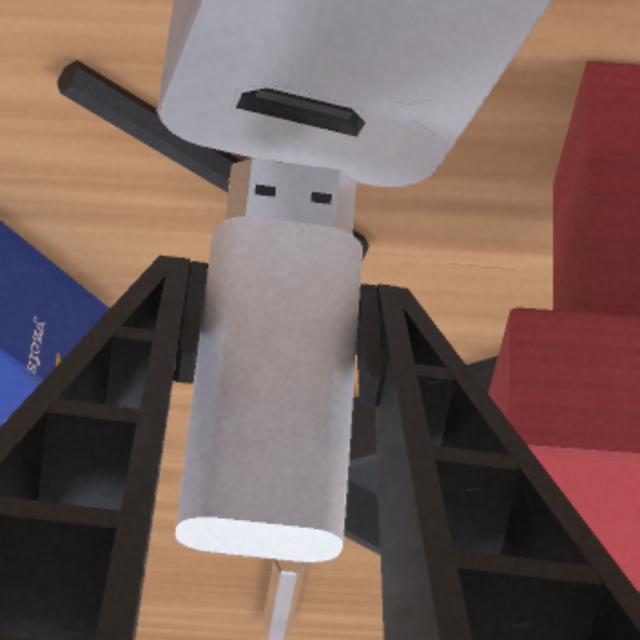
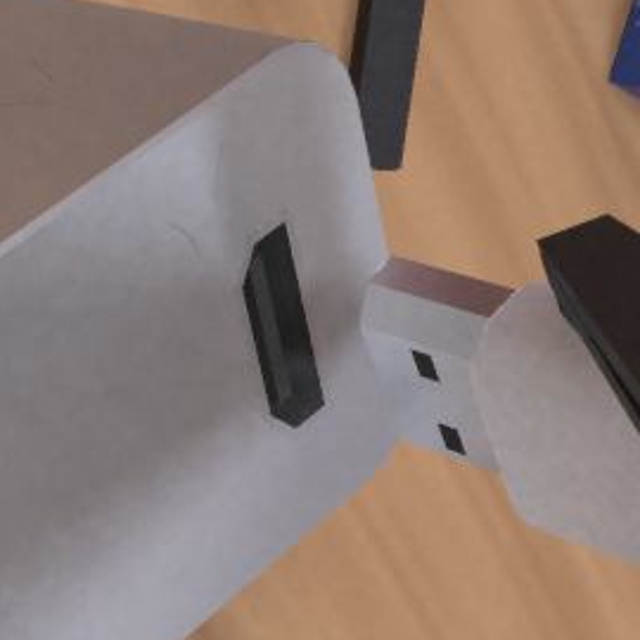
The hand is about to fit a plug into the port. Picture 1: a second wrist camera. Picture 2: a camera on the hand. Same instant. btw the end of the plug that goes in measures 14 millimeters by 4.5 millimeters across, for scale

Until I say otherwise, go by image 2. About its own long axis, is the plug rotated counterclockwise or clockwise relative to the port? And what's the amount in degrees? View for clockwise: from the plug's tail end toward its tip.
10° counterclockwise

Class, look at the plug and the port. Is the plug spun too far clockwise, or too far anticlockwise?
anticlockwise

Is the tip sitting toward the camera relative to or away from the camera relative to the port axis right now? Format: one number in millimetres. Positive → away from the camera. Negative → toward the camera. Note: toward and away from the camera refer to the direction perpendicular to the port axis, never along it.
0.9

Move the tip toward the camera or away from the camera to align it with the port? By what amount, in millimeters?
0.9 mm toward
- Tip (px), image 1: (293, 173)
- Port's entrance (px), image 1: (303, 110)
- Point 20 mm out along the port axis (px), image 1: (288, 261)
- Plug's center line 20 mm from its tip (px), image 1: (279, 330)
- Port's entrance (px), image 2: (280, 333)
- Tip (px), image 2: (398, 359)
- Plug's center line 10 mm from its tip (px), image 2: (546, 407)
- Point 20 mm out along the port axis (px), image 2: (568, 425)
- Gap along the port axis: 8.0 mm
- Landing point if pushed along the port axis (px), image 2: (291, 325)
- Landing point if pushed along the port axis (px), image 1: (299, 115)

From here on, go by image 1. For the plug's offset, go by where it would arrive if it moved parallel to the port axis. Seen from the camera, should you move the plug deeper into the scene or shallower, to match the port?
Shallower
